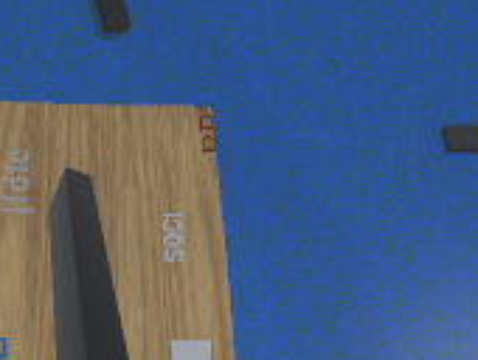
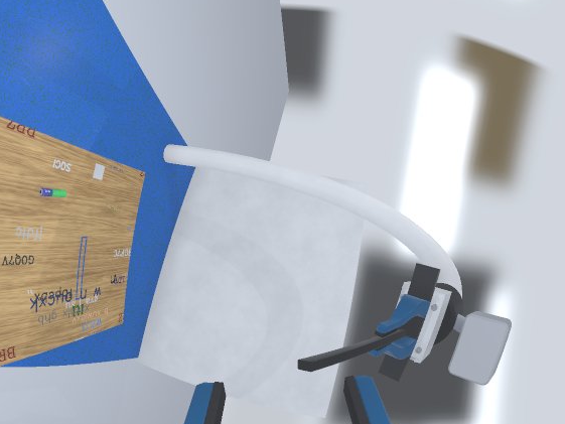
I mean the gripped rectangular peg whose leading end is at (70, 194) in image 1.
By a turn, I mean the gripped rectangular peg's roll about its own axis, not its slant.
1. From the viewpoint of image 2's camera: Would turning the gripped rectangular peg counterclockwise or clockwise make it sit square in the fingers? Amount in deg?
23° clockwise
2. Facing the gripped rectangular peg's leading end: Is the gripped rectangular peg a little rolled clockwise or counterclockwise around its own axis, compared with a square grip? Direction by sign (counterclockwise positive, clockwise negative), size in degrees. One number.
23
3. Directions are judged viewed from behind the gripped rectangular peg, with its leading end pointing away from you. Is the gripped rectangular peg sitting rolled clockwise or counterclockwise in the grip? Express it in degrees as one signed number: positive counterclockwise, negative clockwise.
-23
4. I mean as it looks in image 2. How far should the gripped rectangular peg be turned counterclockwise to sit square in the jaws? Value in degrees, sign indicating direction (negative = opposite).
-23
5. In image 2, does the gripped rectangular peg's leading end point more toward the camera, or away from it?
toward
